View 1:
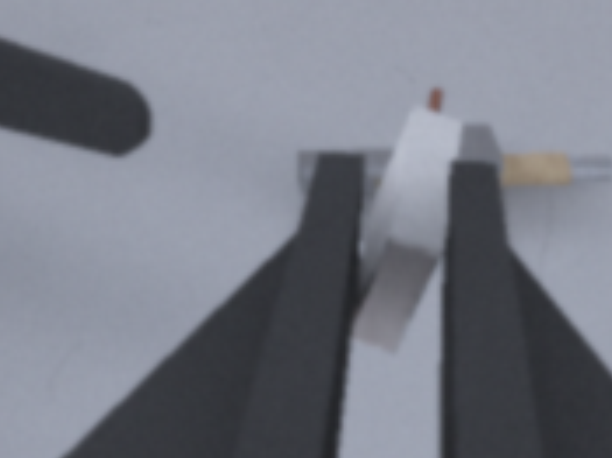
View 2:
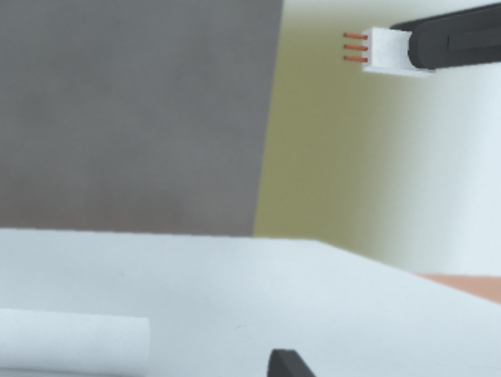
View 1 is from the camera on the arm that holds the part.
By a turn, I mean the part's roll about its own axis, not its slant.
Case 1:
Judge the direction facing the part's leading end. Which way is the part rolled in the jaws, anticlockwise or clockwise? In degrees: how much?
17° anticlockwise
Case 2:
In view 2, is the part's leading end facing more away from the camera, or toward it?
toward
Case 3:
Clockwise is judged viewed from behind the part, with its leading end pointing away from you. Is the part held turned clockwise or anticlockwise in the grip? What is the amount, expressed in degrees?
17° clockwise
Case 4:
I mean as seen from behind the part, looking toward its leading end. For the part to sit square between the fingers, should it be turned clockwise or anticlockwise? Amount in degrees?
17° anticlockwise
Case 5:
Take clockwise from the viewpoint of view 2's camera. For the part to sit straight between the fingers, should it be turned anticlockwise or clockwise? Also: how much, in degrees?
17° clockwise
